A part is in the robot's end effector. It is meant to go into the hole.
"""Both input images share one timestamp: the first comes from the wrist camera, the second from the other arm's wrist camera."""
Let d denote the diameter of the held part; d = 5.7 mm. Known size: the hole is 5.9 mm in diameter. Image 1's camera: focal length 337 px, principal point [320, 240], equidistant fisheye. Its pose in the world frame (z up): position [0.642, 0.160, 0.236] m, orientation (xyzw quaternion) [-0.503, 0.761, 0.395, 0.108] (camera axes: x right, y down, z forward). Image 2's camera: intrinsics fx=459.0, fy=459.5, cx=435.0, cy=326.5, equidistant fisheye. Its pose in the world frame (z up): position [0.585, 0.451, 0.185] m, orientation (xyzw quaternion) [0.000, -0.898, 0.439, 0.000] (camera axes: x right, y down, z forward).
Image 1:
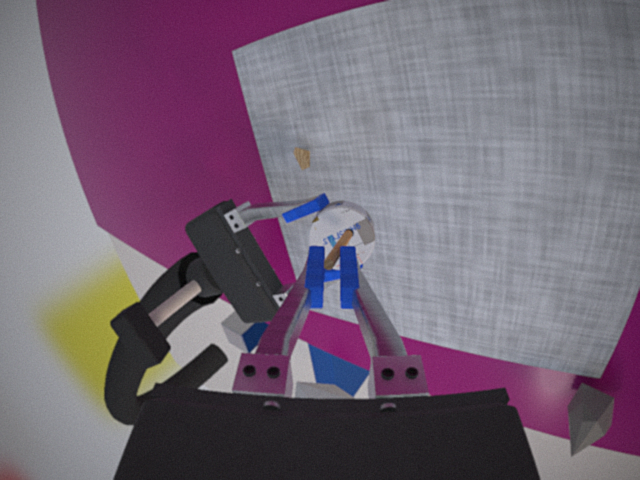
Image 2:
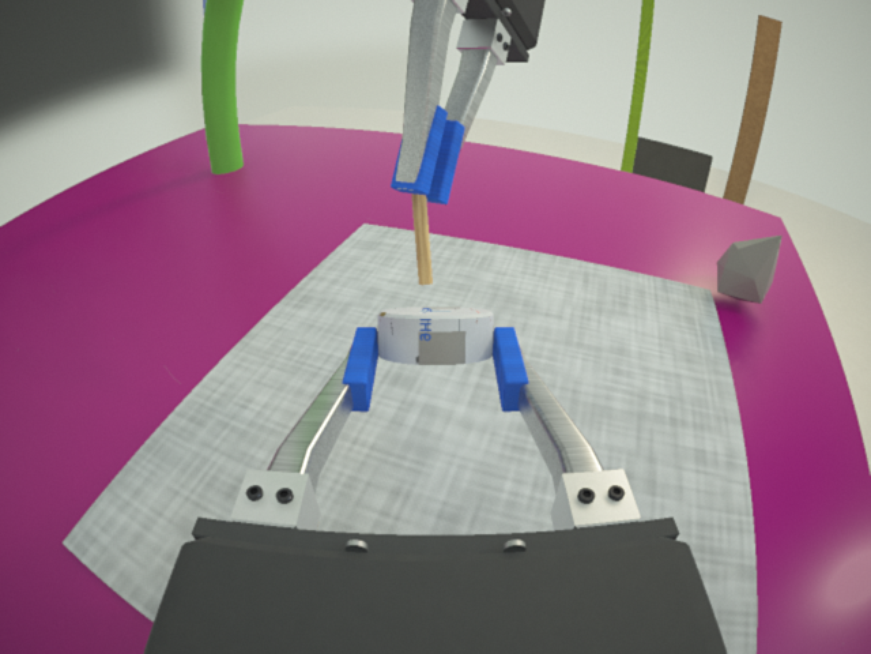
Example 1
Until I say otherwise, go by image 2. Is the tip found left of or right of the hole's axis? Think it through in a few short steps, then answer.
Tip at [425, 283], hole at [431, 309]
Gap along the axis ≈ 10.2 mm
Pushed straight in, it lands at [425, 309]
Its miss has a component of 5.3 px left
Scale that way ≈ 2.49 px/mm
Offset = 5.3 / 2.49 = 2.1 mm
So: left
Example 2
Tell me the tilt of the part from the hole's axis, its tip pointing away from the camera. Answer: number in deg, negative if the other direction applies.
7
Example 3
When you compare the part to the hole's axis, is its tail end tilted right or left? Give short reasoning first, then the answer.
Tip at [425, 283]
30 mm back along its center line: [419, 208]
If it were straight, that would be at [425, 209]
The difference has a component of 5.8 px left
At about 2.52 px/mm, that's 5.8 / 2.52 = 2.3 mm
Its tail end leans asin(2.3 / 30) = 4° that way, so its tip points right
So: left
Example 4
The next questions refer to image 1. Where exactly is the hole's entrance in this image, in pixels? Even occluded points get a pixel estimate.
[349, 233]
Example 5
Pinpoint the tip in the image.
[348, 234]
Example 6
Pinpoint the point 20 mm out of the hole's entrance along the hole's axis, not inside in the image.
[347, 243]
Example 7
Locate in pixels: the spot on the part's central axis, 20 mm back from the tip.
[341, 245]
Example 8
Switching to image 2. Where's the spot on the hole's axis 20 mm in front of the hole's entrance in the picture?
[431, 259]
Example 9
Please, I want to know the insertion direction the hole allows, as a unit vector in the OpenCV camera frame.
[0.00, 0.99, 0.11]
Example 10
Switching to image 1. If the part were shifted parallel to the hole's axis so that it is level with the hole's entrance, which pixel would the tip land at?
[348, 229]
